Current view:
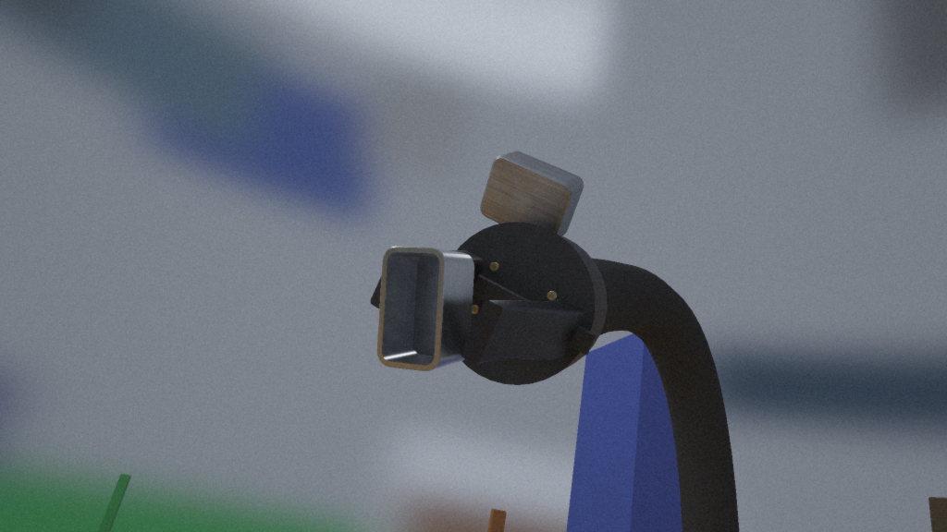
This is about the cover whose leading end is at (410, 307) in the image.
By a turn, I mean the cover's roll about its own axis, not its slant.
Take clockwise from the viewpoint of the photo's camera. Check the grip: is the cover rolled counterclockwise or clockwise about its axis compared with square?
Counterclockwise
